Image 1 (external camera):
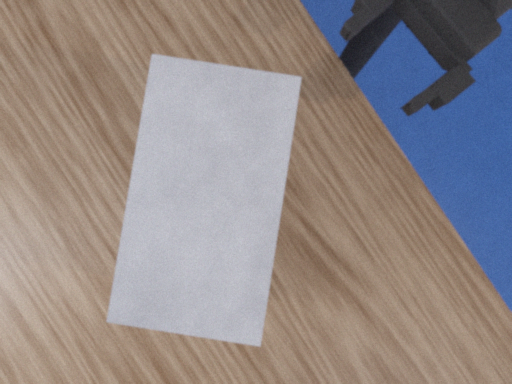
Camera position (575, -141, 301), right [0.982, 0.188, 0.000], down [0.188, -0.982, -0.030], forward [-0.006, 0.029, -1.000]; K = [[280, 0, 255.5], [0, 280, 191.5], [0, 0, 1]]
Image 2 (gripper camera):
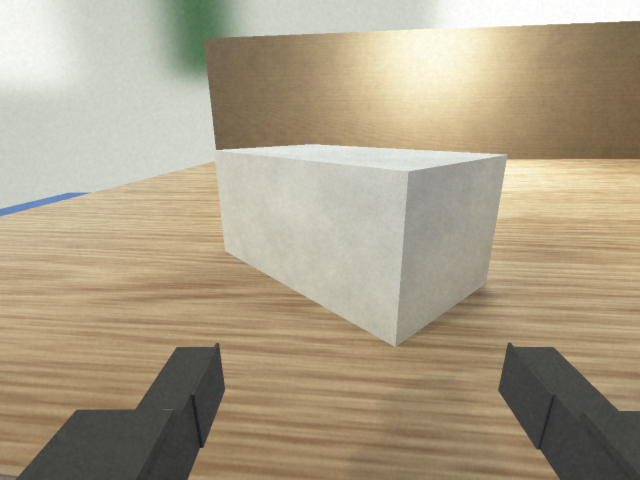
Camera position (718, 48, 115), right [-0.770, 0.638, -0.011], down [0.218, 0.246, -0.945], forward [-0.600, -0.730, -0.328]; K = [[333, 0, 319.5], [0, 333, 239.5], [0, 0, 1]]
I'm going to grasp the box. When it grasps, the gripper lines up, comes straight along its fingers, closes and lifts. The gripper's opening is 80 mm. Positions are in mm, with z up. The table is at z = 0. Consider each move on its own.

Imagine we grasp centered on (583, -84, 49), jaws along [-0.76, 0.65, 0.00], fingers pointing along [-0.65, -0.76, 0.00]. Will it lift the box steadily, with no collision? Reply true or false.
false

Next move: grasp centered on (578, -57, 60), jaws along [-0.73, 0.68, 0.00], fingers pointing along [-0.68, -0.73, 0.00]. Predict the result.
It slips out as the fingers close.

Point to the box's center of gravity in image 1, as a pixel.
(214, 198)
